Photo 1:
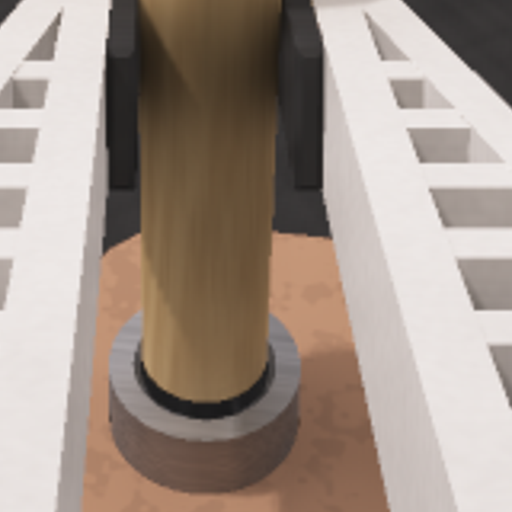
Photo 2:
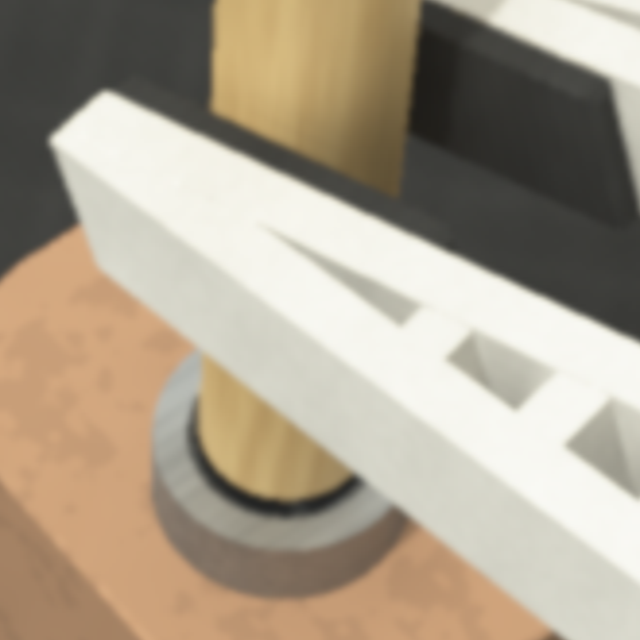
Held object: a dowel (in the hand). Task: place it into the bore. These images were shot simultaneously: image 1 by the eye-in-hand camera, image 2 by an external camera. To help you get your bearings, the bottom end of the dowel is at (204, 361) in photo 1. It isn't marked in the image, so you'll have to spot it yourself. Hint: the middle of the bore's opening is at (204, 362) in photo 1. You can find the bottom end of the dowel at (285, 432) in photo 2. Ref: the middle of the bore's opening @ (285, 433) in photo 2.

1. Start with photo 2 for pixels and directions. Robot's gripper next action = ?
It's lined up and straight, so guide it straight in.
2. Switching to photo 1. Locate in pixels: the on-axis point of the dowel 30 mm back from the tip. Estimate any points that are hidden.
(208, 83)
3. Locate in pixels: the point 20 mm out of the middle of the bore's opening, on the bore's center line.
(207, 182)
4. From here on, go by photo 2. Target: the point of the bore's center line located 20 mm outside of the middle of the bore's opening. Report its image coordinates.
(296, 258)
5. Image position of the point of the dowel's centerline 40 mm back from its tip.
(313, 57)
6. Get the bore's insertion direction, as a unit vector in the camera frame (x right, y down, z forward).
[0.00, 0.52, 0.85]
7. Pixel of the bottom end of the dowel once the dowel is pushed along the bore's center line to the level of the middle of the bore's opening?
(285, 434)
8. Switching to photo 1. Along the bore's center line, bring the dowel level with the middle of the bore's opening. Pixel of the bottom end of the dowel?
(204, 363)
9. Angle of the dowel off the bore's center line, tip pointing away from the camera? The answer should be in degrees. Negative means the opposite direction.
0
